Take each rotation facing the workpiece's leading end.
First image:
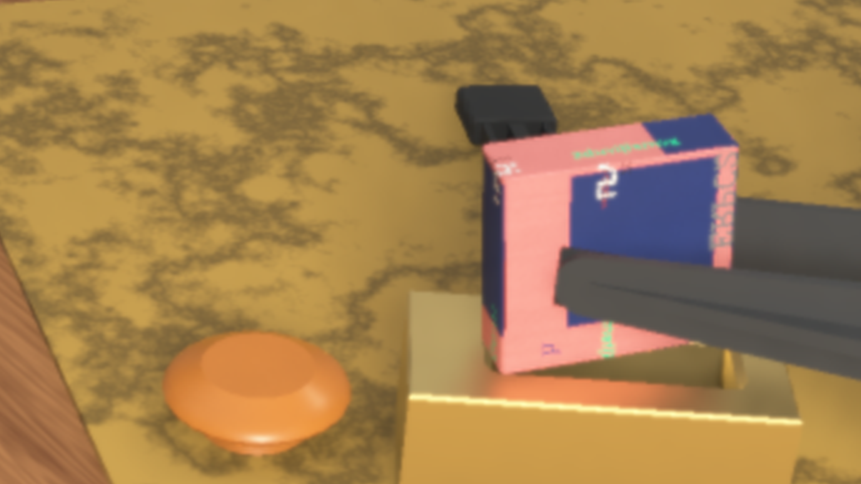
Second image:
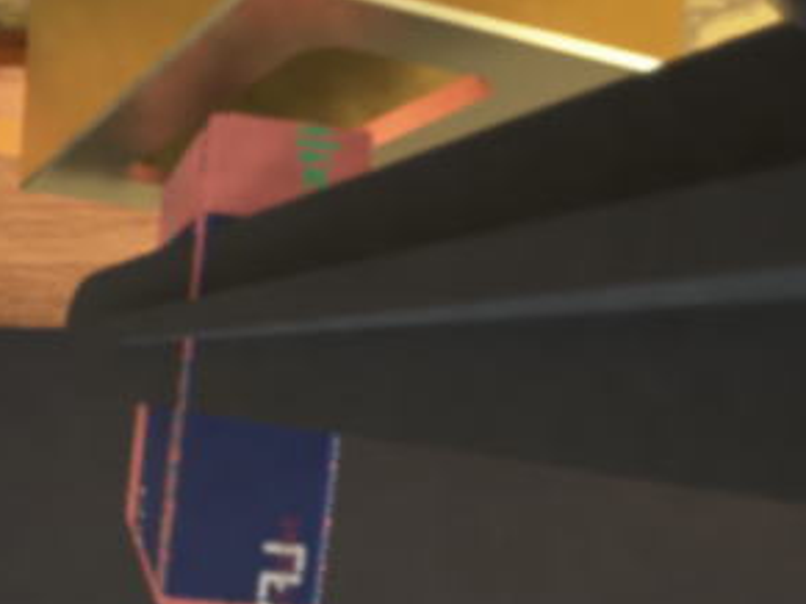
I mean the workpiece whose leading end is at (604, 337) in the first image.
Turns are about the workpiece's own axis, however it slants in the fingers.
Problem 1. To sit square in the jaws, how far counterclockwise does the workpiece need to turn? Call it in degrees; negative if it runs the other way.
+25
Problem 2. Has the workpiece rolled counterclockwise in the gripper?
No
